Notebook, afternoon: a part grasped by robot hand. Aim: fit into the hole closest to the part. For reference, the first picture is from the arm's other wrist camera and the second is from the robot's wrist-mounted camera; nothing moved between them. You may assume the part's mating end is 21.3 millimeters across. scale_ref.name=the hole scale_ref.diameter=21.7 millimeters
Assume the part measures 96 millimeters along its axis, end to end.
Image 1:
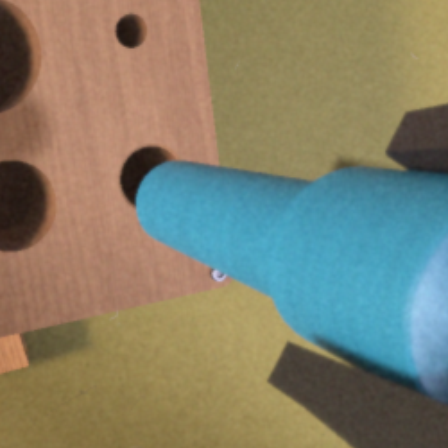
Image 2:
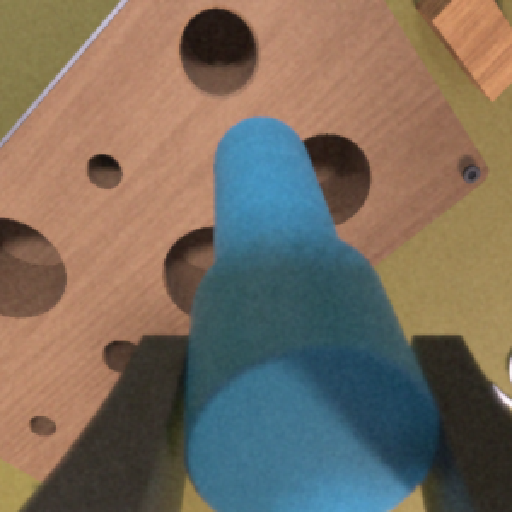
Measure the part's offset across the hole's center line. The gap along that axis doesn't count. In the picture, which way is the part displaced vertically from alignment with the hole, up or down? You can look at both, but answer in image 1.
Down
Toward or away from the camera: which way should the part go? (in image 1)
Away from the camera
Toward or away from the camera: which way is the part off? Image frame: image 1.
Toward the camera
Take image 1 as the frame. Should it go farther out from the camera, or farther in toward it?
Farther out from the camera, 14.4 mm.
